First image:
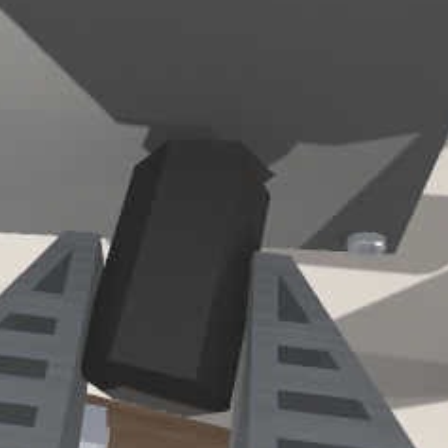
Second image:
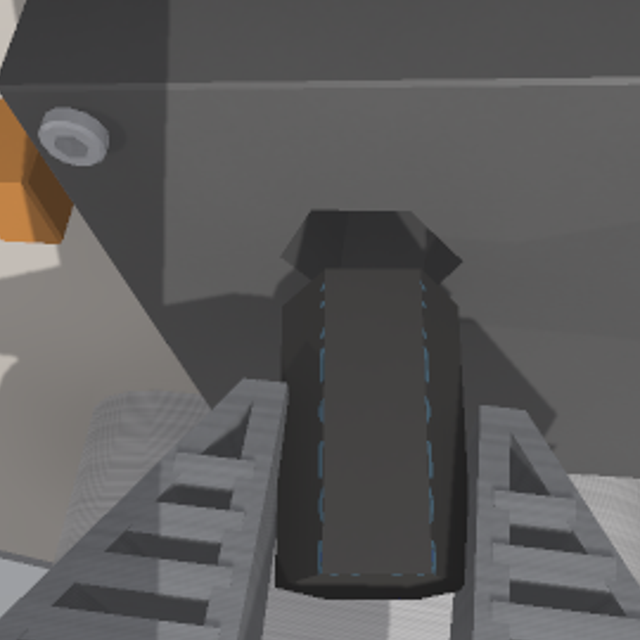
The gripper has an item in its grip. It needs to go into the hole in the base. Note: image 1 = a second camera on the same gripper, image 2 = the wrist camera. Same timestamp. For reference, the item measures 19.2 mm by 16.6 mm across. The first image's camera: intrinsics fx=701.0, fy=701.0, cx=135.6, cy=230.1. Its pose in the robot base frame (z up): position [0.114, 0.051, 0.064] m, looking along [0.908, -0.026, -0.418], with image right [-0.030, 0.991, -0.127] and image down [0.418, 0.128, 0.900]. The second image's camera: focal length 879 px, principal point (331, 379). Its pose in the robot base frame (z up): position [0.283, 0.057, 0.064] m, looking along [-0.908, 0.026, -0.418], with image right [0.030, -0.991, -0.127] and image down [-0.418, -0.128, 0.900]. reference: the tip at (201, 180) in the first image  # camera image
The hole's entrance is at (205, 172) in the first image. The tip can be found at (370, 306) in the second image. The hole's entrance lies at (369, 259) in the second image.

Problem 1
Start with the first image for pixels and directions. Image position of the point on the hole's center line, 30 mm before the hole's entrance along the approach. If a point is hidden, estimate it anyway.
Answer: (185, 376)

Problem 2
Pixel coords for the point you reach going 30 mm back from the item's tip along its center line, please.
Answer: (150, 388)

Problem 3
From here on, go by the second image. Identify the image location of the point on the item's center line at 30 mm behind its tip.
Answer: (374, 584)

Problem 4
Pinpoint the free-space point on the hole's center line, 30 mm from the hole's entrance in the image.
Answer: (334, 531)

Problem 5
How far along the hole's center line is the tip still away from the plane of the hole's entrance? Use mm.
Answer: 3.6 mm

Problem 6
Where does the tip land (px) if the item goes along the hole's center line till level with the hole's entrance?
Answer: (373, 278)

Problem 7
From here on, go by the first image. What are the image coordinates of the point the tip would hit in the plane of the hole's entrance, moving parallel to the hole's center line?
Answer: (204, 158)

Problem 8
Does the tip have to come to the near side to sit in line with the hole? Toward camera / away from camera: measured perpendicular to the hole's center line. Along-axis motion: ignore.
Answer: no

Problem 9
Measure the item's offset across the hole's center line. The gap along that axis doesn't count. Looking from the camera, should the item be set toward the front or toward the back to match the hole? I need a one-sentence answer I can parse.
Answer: It should be set toward the back.

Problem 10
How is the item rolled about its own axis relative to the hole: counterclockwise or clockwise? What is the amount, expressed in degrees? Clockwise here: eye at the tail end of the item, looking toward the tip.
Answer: clockwise, 8 deg

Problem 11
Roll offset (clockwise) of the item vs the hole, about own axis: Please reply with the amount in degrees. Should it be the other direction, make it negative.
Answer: 8

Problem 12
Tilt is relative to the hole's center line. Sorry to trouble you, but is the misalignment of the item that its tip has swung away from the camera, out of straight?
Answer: Yes

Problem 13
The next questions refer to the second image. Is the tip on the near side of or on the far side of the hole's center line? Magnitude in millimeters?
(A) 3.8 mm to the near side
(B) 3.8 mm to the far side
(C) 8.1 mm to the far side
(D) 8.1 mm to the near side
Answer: B

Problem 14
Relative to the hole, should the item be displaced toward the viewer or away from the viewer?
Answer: Toward the viewer
